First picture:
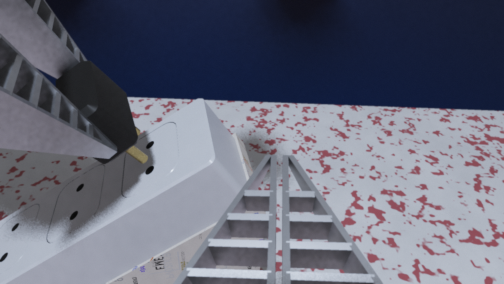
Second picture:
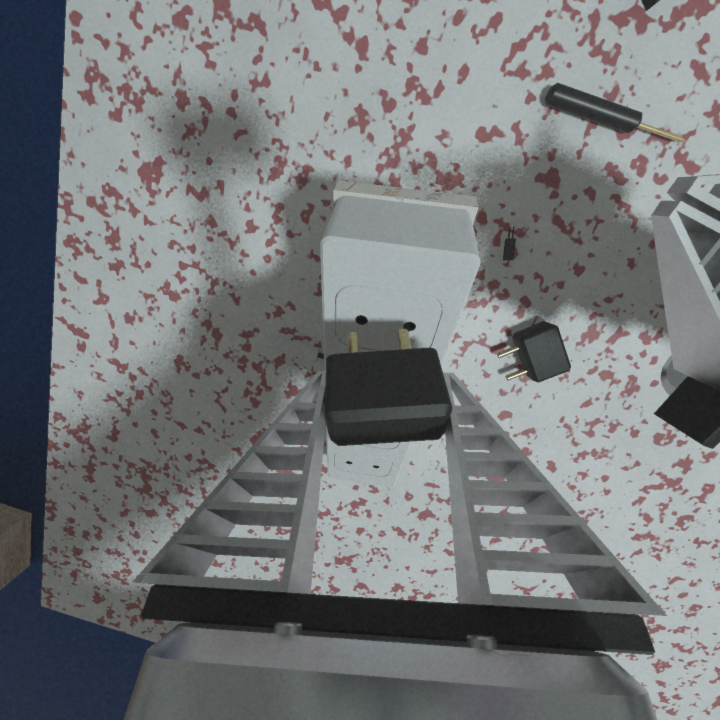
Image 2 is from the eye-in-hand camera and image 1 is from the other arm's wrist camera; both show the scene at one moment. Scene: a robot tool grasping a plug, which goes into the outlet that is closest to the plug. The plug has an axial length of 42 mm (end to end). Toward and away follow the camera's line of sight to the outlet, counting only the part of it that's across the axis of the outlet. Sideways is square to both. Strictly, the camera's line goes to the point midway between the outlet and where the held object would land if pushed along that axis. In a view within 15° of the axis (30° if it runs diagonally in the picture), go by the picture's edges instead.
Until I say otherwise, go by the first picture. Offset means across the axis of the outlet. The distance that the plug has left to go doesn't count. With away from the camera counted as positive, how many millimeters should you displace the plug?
-2.4 mm

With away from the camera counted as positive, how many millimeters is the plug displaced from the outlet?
2.4 mm

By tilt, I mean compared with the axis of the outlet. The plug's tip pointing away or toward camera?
away

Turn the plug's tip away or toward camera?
toward

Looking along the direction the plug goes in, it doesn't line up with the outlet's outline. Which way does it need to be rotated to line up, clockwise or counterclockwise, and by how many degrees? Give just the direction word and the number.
clockwise 7

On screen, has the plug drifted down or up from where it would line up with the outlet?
Up

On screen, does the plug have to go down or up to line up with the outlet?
Down

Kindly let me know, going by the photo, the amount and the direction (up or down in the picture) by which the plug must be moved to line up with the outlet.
Down, 0.8 mm

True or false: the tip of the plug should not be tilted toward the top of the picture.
True
